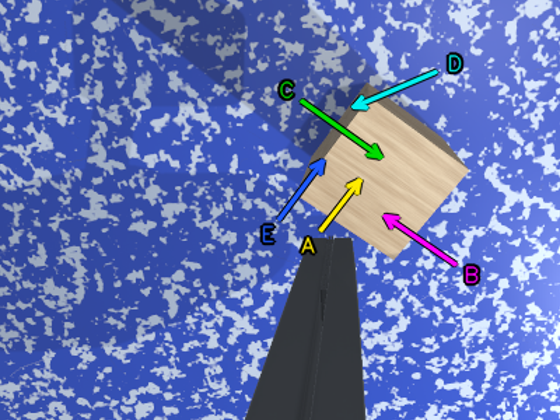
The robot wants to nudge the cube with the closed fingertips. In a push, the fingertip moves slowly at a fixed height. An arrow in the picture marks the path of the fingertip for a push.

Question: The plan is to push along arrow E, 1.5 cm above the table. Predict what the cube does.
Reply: It slides, and turns clockwise by about 20° (seen from above).
